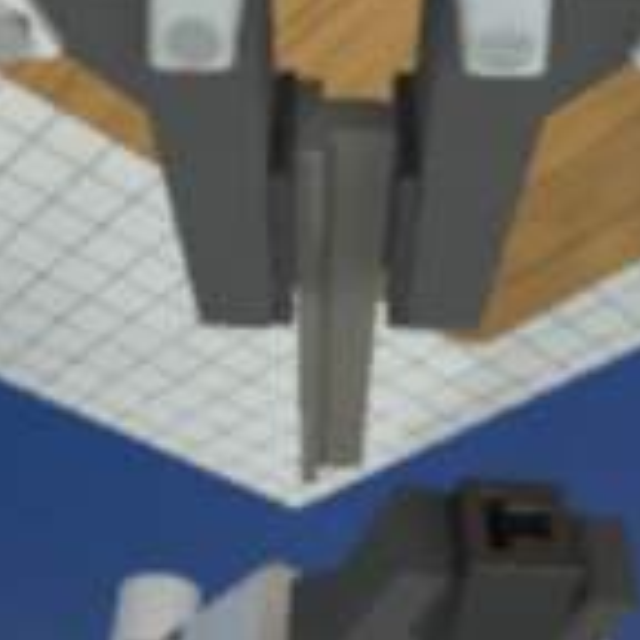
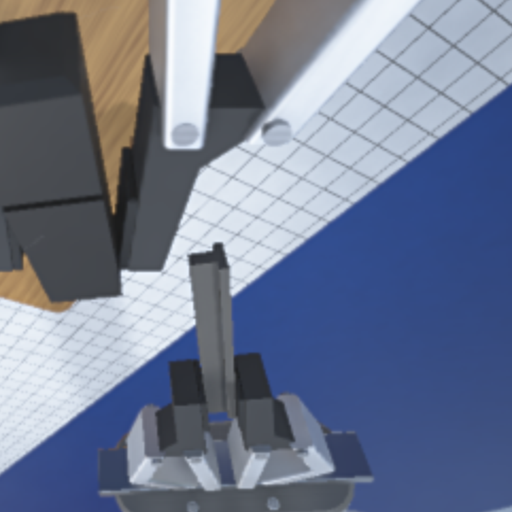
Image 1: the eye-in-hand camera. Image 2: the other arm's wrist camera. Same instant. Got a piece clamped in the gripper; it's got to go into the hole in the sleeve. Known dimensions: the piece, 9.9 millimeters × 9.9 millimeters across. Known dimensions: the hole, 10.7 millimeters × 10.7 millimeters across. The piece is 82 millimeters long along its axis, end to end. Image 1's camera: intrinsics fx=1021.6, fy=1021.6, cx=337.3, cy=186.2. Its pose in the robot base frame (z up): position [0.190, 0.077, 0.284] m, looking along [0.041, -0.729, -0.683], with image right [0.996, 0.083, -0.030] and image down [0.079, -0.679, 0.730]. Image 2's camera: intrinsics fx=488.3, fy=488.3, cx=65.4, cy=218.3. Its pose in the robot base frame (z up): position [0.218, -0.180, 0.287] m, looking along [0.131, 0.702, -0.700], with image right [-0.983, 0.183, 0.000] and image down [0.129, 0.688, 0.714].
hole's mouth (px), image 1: (518, 522)
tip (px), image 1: (331, 455)
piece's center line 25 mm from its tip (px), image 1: (334, 382)
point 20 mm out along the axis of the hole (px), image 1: (543, 442)
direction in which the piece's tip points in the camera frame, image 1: [-0.02, 0.62, 0.78]
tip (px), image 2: (207, 257)
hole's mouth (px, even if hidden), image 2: (85, 268)
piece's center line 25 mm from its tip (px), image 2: (211, 314)
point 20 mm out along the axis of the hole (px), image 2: (95, 299)
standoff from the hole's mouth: 9 mm
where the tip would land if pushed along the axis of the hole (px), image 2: (209, 240)
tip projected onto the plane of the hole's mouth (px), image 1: (326, 490)
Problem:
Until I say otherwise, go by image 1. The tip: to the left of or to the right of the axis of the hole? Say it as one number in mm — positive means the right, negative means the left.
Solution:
-32
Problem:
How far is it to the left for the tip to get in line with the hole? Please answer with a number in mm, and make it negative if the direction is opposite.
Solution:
-32
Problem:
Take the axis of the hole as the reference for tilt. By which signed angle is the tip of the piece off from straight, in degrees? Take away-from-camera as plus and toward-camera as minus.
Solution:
+16°
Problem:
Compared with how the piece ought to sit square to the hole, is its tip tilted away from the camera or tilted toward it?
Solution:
Away from the camera
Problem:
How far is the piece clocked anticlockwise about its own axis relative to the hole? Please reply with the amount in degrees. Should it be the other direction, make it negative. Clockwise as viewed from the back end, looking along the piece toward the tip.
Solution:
0
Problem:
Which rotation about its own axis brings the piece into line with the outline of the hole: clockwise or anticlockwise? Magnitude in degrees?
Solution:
0°
